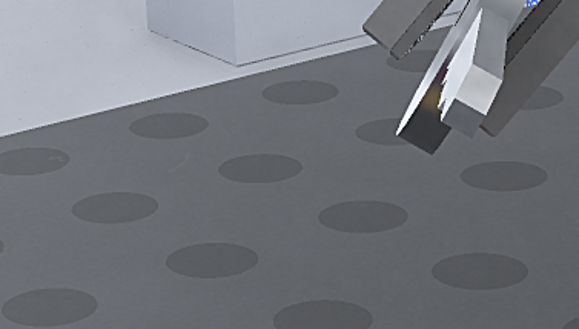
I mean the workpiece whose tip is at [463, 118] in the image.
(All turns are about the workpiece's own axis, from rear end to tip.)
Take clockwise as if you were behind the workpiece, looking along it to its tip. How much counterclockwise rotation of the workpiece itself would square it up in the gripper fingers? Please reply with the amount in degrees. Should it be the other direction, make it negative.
10
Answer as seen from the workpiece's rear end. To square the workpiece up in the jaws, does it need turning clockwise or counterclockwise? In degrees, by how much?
counterclockwise, 10°
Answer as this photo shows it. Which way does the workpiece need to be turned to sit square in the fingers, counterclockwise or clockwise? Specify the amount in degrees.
clockwise, 10°
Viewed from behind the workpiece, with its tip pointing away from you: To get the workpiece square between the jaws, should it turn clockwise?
no
